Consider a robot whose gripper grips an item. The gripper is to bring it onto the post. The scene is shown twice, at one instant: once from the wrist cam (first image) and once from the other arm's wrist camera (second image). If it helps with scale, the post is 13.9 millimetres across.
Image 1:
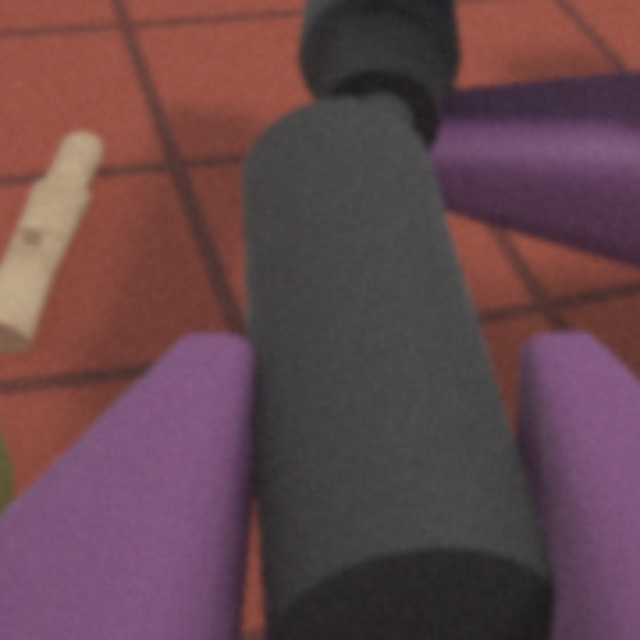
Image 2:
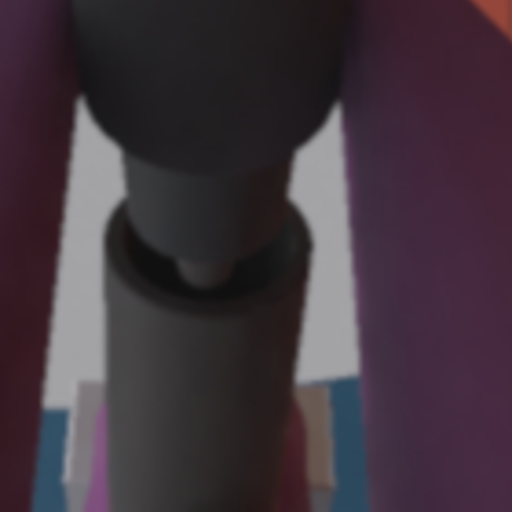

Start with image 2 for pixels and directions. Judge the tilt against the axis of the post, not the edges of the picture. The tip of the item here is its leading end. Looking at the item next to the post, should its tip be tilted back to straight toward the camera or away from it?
Its tip should be tilted back toward the camera.
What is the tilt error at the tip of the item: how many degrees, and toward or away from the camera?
6° away from the camera
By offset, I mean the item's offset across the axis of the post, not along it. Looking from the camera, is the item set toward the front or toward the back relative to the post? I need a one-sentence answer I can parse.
It is set toward the back.
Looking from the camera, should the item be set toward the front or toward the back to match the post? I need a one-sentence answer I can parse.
It should be set toward the front.
